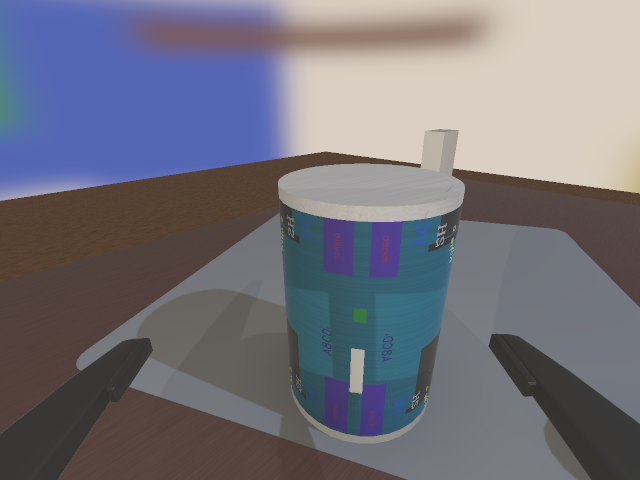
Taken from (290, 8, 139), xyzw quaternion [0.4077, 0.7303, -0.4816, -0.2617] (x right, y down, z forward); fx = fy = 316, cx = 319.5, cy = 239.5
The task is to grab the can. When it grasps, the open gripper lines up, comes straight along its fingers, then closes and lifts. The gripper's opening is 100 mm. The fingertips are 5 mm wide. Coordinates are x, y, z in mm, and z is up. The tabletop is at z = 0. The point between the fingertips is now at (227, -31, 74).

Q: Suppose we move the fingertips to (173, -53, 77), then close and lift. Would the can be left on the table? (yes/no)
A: no

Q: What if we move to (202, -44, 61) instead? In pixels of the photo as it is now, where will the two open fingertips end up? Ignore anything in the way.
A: (199, 320) and (452, 317)

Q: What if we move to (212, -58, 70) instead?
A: (150, 303) and (412, 300)
